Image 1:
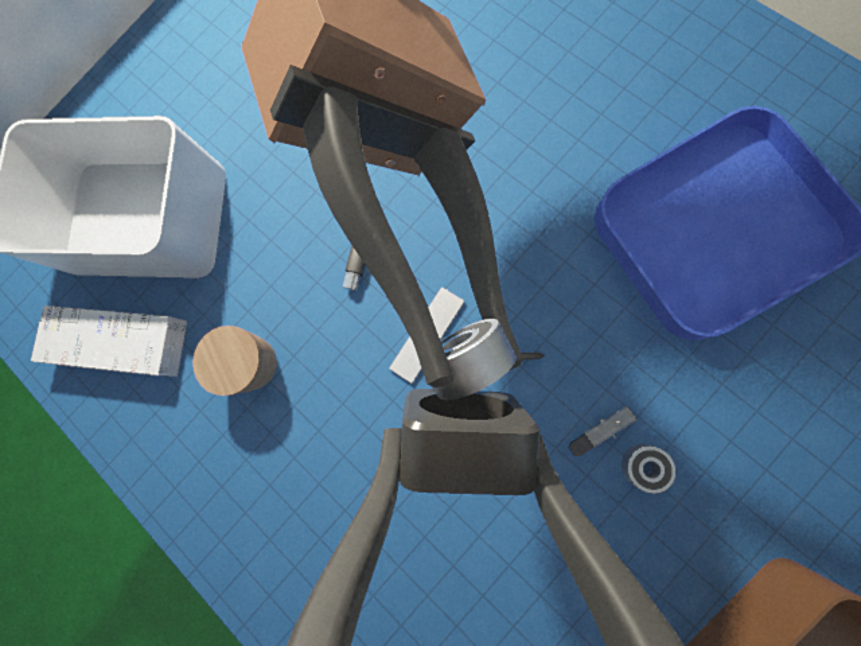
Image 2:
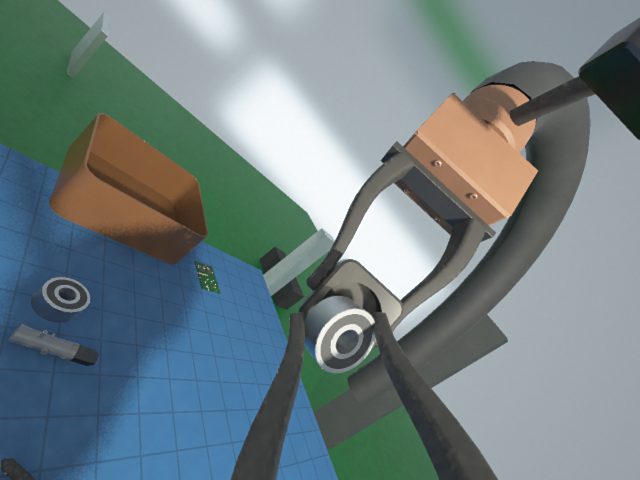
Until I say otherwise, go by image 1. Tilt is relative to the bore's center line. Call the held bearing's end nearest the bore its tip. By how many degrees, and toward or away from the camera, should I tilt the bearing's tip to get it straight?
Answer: 10.0 degrees, toward the camera.
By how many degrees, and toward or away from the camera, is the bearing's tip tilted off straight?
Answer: 10.0 degrees, away from the camera.
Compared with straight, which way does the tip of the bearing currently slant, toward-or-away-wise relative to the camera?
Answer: Away from the camera
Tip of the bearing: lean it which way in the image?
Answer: Left
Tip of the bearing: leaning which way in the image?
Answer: Right
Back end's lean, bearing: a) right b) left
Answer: b
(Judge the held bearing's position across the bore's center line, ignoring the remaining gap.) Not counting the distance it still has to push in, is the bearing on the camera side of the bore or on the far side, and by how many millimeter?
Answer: On the far side, 12 mm.
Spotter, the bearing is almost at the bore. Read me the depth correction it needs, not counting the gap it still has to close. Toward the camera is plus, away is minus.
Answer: +12 mm
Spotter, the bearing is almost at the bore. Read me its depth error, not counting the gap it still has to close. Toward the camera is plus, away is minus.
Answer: -12 mm
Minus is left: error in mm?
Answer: 3 mm
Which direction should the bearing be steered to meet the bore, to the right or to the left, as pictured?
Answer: It should be steered to the left.
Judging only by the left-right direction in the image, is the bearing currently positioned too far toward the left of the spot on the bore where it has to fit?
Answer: No
